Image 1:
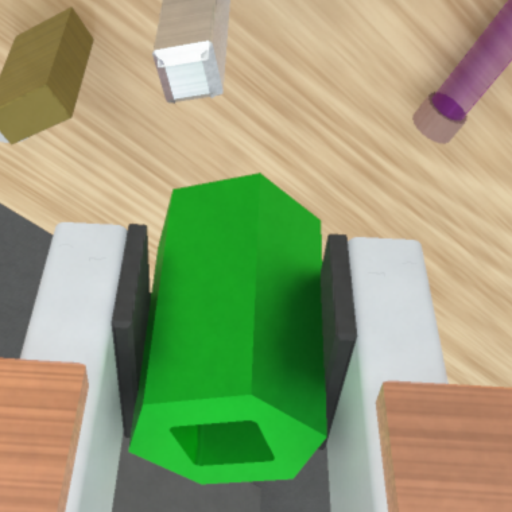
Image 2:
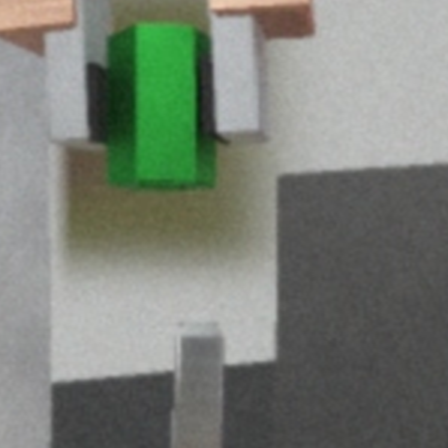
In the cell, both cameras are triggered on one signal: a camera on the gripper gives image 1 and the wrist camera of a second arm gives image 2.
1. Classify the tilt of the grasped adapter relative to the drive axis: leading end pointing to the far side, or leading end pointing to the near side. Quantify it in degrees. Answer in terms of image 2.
3 degrees to the near side
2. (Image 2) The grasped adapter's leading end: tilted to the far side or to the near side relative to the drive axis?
near side
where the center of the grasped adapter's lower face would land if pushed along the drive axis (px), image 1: (242, 109)
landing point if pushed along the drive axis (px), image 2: (161, 320)
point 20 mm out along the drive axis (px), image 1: (176, 163)
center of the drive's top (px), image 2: (199, 324)
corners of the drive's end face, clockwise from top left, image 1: (156, 61), (206, 53), (217, 97), (169, 105)
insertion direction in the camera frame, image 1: [0.07, -0.79, 0.61]
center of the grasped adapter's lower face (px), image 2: (161, 186)
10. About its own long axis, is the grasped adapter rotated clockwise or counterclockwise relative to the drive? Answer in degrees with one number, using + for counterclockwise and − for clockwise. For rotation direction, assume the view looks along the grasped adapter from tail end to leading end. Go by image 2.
5
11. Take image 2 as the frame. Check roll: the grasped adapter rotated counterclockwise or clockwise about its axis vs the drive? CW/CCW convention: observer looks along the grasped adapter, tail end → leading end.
counterclockwise
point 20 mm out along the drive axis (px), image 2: (199, 224)
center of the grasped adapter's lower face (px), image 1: (236, 232)
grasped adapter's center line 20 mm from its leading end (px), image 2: (161, 92)
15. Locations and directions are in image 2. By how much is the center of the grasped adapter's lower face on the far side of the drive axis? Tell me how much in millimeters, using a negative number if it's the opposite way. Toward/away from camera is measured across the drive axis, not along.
6.5
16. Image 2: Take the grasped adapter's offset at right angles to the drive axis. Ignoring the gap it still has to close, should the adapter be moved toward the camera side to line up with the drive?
Yes
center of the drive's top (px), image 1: (187, 80)
